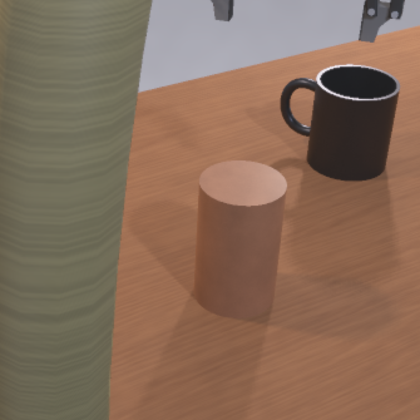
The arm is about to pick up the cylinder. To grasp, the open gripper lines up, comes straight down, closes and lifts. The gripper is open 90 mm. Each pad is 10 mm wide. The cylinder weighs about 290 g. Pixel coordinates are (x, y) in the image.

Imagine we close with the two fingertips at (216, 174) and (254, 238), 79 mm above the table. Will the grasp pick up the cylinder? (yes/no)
yes
